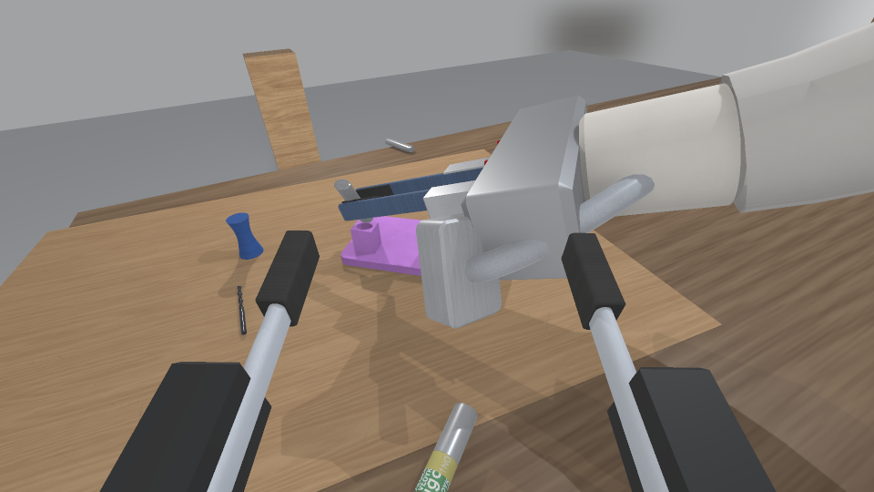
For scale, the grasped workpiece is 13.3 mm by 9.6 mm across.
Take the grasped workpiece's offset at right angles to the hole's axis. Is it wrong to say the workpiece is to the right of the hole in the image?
No
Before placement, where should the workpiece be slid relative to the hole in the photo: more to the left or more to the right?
It should be slid more to the left.
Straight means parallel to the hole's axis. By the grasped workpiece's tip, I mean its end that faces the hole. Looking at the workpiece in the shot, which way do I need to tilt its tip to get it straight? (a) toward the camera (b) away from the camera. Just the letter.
a
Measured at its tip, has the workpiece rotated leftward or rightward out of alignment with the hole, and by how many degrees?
Rightward, 14°
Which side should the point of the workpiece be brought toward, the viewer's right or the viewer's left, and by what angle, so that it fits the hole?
The viewer's left, 14°
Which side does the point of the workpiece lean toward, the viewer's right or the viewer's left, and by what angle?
The viewer's right, 14°
